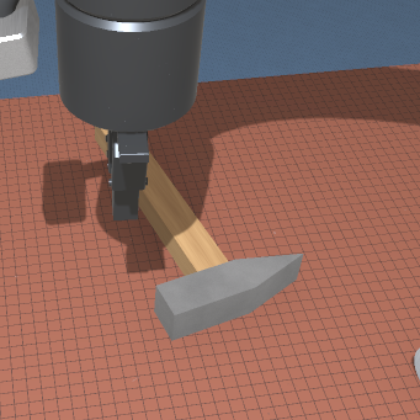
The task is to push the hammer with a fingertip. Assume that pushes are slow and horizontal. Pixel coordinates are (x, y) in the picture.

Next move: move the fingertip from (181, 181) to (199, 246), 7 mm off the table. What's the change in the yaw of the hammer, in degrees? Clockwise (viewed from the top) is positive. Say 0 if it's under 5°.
-15
